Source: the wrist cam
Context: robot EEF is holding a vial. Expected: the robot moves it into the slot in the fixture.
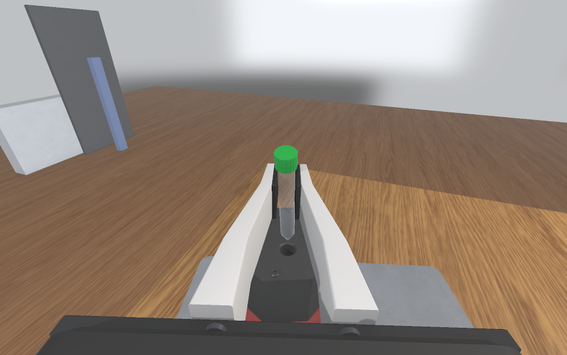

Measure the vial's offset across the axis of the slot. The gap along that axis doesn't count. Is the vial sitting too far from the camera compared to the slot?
Yes

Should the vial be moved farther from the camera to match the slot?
No

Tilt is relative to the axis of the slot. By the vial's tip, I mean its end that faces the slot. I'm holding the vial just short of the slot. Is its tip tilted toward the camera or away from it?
Away from the camera.

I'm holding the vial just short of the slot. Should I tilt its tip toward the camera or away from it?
Toward the camera.

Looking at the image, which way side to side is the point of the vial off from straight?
Right

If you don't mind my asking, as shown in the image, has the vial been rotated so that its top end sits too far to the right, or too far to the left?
Its top end sits 2° too far to the left.
